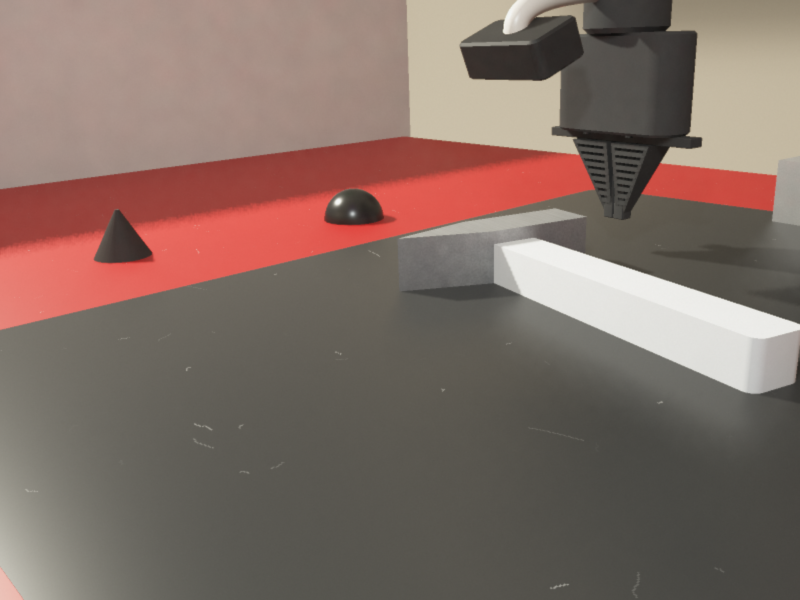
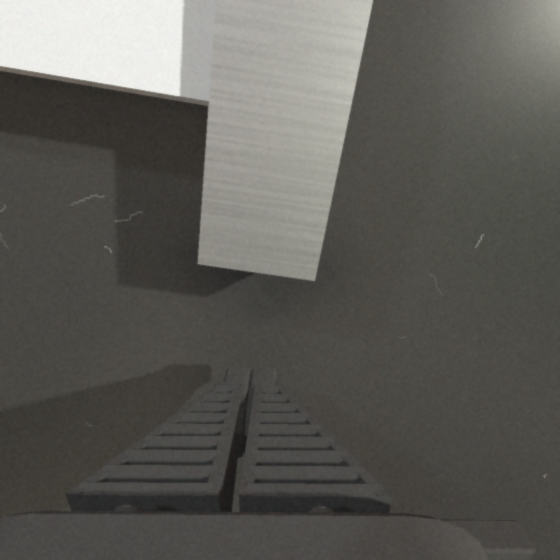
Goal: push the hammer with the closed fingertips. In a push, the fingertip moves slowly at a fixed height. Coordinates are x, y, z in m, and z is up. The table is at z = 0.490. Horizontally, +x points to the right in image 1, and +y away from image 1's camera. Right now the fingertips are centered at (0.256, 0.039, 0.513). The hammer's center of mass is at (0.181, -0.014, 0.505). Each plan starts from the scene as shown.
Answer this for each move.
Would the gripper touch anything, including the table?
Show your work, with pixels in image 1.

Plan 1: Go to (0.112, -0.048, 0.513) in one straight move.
Path of the gripper's tip: (617, 217) to (400, 257)
Height above the table: 0.023 m to 0.023 m
After 0.036 m, a finger hits the hammer at (559, 210).
Answer: Yes

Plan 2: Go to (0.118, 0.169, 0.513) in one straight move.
Path of the gripper's tip: (617, 217) to (407, 189)
Height above the table: 0.023 m to 0.023 m
Nothing is in the way.
Answer: No

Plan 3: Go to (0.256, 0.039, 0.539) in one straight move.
Path of the gripper's tip: (617, 217) to (618, 178)
Height above the table: 0.023 m to 0.049 m
Nothing is in the way.
Answer: No
